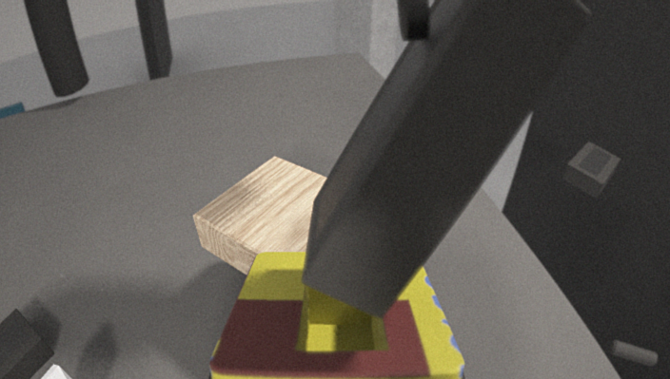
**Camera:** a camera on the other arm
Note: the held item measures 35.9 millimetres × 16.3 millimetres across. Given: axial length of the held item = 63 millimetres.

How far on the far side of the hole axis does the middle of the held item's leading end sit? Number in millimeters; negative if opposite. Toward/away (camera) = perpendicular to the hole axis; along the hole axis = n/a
-0.5
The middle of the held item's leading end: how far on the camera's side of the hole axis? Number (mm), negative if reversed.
0.5
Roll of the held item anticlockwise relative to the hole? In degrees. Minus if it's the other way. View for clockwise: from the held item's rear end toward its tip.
1
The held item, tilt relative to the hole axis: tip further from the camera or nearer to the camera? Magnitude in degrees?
7° further
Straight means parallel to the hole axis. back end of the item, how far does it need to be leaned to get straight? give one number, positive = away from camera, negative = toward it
+7°
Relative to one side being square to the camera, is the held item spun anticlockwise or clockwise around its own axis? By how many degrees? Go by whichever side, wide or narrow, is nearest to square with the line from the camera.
16° anticlockwise
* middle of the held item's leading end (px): [341, 252]
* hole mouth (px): [341, 302]
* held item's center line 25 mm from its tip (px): [405, 153]
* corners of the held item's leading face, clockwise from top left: [314, 204], [367, 231], [377, 317], [303, 283]
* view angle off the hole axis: 60°
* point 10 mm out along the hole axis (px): [341, 261]
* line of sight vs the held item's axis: 65°
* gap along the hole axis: 12.3 mm
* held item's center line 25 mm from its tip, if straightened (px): [341, 133]
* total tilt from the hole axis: 30°
